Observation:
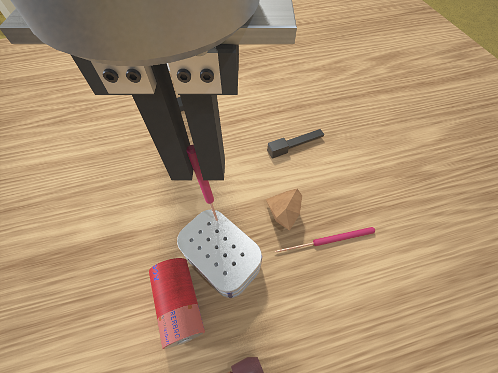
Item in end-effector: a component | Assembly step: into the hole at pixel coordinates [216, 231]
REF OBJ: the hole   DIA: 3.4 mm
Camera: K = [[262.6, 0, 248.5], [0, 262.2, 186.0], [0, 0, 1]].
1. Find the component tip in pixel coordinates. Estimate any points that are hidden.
(217, 221)
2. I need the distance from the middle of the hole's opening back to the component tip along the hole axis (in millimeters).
0.2 mm
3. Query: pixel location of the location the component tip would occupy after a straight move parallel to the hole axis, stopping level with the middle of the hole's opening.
(217, 221)
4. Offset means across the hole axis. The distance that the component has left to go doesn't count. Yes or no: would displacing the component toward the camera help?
Yes
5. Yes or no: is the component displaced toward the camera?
No
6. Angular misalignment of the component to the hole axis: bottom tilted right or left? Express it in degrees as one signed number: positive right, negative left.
2
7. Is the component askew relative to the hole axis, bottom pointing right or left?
right
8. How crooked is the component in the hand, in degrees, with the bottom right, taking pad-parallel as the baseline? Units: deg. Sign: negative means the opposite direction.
2
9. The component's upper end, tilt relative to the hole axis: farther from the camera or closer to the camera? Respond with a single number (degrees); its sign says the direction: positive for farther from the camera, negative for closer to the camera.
-1
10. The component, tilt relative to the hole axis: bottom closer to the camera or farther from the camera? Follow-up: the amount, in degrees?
farther, 1°
